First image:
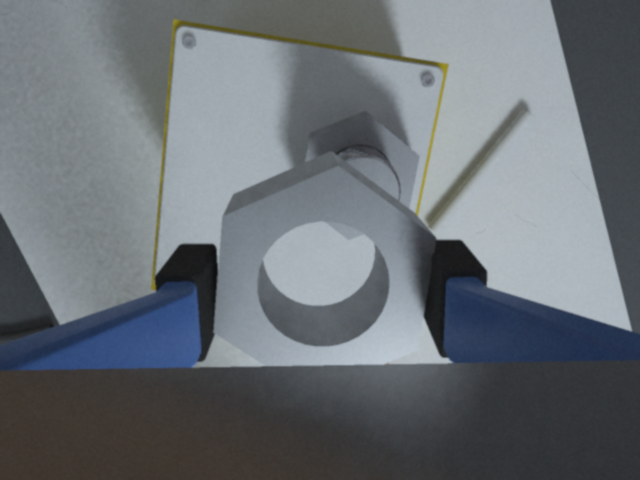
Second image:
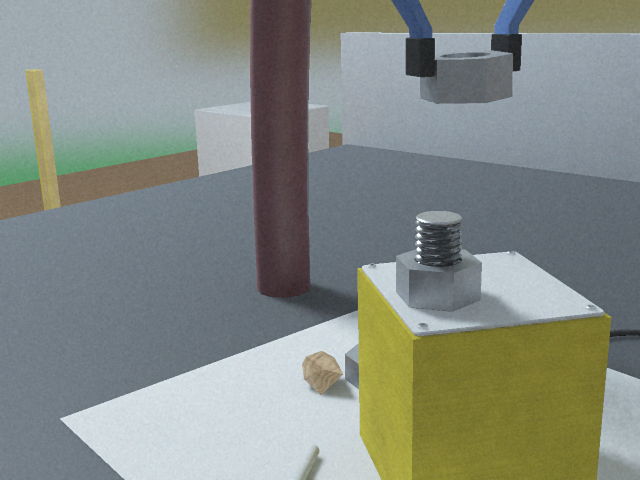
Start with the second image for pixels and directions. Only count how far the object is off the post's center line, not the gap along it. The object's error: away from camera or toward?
Away from the camera.
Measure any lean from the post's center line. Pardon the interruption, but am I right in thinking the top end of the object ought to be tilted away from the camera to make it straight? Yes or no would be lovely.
Yes
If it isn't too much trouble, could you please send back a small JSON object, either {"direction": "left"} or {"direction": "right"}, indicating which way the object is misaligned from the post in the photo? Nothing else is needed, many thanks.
{"direction": "right"}
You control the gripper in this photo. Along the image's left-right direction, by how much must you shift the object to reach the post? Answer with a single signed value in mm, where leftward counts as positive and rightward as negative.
+11.6 mm
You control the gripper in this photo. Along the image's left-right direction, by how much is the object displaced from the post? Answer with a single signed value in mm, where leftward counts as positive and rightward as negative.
-11.6 mm
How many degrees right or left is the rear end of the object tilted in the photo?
2° left.
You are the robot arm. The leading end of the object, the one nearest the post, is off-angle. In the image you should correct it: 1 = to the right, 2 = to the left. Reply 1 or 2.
2
